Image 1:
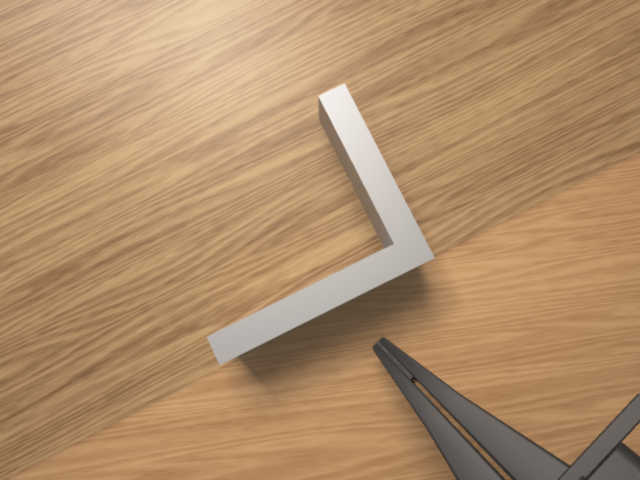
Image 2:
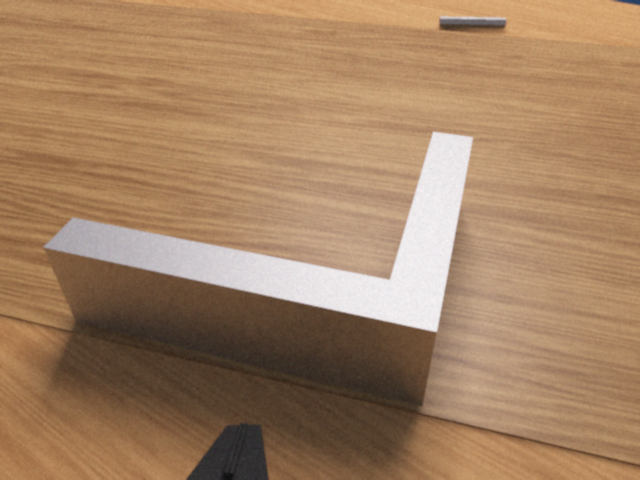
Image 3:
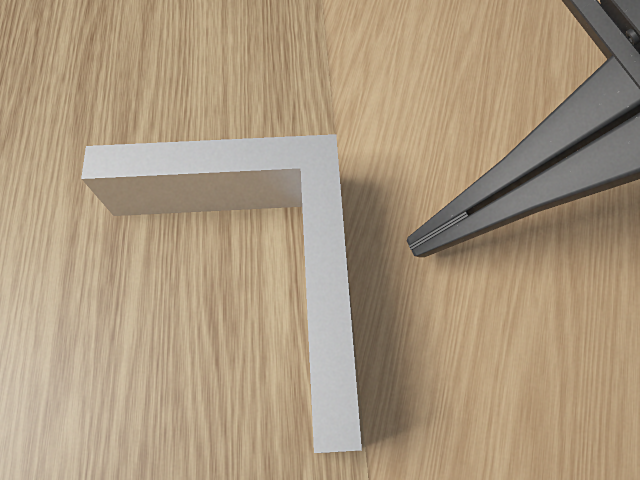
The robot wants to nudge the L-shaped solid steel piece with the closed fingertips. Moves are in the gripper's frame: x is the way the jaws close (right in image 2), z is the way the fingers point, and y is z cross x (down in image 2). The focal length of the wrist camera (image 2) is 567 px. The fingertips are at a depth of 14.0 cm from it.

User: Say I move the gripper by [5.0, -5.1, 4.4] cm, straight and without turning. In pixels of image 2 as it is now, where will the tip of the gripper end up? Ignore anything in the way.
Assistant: [412, 220]

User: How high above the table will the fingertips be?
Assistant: 2.5 cm

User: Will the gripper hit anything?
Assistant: Yes
